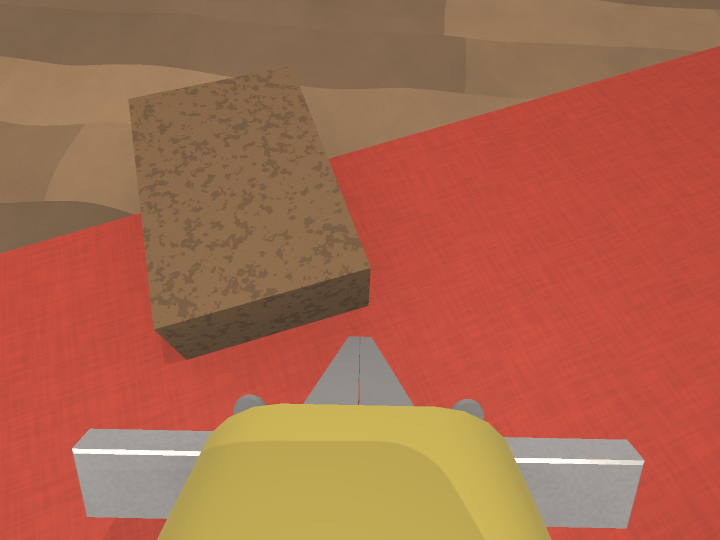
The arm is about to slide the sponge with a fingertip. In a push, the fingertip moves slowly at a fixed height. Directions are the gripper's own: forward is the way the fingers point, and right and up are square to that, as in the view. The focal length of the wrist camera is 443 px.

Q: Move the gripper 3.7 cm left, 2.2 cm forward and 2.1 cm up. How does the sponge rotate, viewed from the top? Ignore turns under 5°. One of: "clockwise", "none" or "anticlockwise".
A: clockwise
